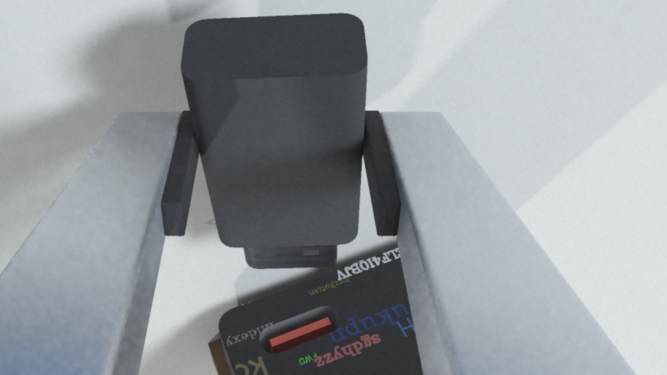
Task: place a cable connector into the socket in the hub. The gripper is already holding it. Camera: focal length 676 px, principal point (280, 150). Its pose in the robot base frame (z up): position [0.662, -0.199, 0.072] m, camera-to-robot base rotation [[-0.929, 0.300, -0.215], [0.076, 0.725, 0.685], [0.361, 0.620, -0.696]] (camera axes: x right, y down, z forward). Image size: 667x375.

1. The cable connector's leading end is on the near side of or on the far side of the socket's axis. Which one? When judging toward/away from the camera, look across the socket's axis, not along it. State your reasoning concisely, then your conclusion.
Tip at (291, 255), socket at (300, 329)
Gap along the axis ≈ 21.4 mm
Pushed straight in, it lands at (299, 332)
Its miss has a component of 3.6 px to the near side
Scale that way ≈ 5.16 px/mm
Offset = 3.6 / 5.16 = 0.7 mm
=> Near side

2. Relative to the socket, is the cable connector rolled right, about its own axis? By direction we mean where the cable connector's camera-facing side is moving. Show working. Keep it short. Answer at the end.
Across its tip, its midline runs from (245, 256) to (337, 253)
Matched to the socket, that would run from (248, 271) to (333, 239)
So it's rolled about 22° left
=> No

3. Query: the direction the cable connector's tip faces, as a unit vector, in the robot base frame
[-0.02, 0.99, -0.12]

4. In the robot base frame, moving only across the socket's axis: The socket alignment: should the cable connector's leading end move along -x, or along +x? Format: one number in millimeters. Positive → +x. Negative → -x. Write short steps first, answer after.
Move right ≈ 0.2 mm, along [-0.96, 0.00, 0.29]
Move to the far side ≈ 0.7 mm, along [-0.29, 0.00, -0.96]
x: 0.2 × -0.96 + 0.7 × -0.29 = -0.4 mm
=> -0.4

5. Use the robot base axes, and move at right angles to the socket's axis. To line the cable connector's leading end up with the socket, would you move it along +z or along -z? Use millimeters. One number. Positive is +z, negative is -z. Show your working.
Move right ≈ 0.2 mm, along [-0.96, 0.00, 0.29]
Move to the far side ≈ 0.7 mm, along [-0.29, 0.00, -0.96]
z: 0.2 × 0.29 + 0.7 × -0.96 = -0.6 mm
=> -0.6

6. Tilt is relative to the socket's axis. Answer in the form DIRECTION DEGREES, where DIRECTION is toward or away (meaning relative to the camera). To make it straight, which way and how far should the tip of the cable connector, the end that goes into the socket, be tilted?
toward 7

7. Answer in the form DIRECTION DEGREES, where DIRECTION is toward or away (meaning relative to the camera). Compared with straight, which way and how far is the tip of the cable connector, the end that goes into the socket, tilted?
away 7

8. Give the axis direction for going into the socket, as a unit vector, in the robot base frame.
[0.00, 1.00, 0.00]

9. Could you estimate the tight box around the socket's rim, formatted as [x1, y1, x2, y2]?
[260, 306, 340, 353]

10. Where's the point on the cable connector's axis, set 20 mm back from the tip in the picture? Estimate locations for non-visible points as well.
(284, 172)

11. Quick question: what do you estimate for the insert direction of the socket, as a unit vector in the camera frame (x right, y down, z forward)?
[0.08, 0.72, 0.68]

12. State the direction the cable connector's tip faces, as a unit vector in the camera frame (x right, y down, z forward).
[0.05, 0.64, 0.77]

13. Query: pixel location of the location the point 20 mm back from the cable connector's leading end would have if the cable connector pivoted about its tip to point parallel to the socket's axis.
(281, 158)
